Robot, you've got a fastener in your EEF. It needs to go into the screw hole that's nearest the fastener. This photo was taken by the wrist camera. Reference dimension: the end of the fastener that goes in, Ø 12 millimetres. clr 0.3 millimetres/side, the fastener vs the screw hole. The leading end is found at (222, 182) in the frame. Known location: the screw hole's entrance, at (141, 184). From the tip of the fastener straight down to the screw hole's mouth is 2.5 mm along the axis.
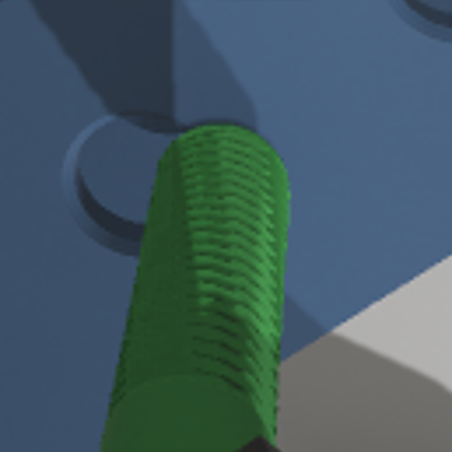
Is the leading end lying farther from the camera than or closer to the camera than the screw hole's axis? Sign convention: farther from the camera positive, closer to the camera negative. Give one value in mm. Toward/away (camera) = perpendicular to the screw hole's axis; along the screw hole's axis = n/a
-3.1
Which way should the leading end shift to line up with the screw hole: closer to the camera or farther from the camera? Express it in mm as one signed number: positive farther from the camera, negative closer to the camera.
3.1
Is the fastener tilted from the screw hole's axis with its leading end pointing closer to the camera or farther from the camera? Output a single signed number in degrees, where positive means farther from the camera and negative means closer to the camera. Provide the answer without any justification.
0
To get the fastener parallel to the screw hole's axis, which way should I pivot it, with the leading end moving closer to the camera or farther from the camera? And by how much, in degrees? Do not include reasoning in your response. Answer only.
0 deg
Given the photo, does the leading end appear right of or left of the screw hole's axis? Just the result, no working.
right
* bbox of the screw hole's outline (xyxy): [72, 120, 211, 247]
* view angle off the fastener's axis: 27 deg
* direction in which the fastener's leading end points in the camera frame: [0.15, -0.25, 0.96]
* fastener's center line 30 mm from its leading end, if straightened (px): (198, 374)
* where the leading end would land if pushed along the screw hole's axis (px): (224, 169)
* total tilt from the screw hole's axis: 0 deg
